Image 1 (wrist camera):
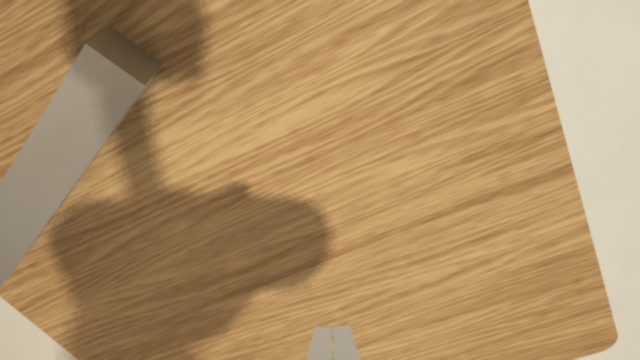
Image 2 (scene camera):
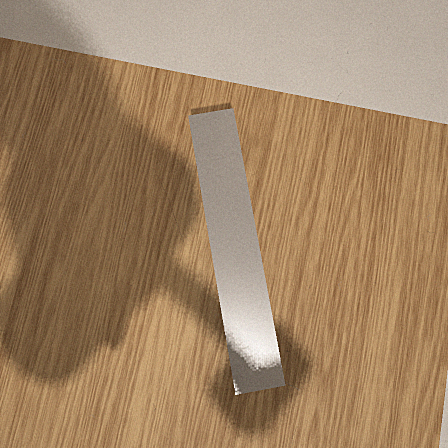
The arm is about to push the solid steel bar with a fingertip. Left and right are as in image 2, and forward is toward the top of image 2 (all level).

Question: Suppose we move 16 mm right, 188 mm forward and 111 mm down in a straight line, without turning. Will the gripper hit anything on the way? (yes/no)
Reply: no
